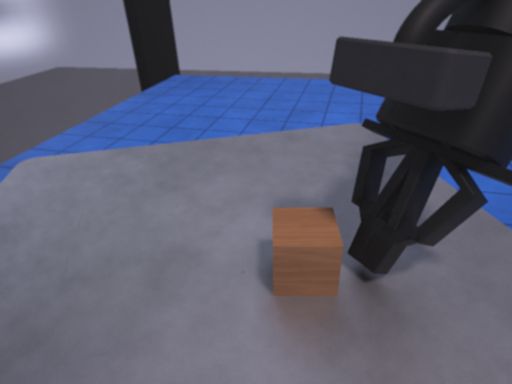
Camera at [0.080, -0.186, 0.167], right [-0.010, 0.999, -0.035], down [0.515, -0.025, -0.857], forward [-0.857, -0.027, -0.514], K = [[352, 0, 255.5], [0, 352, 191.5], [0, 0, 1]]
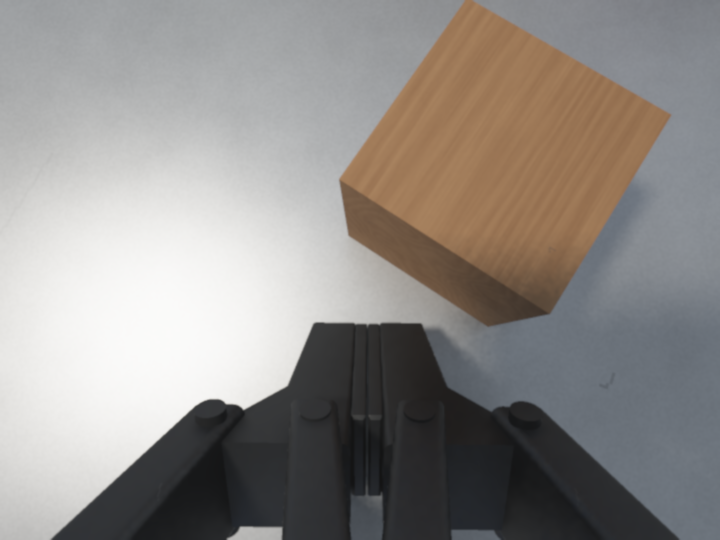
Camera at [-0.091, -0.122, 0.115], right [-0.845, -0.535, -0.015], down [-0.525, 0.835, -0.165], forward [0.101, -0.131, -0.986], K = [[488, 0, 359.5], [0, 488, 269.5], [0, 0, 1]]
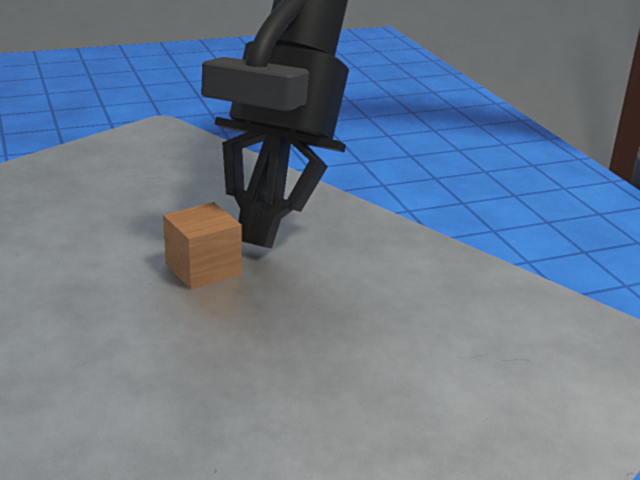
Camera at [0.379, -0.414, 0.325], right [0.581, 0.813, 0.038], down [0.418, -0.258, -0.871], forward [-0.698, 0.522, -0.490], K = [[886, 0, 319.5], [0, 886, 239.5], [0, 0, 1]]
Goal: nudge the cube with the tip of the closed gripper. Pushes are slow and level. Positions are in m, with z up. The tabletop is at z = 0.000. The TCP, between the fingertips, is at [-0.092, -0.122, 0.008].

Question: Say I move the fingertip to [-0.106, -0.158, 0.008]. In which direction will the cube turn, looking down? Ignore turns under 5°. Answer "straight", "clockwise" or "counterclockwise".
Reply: counterclockwise

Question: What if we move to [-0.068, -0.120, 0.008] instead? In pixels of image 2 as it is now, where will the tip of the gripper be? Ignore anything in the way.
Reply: [274, 304]
